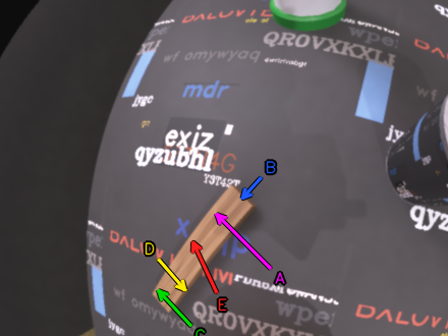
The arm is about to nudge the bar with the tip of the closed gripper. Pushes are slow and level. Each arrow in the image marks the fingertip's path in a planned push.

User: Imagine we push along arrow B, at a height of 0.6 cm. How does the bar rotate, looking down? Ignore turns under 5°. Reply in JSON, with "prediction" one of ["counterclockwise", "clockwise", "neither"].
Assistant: {"prediction": "neither"}
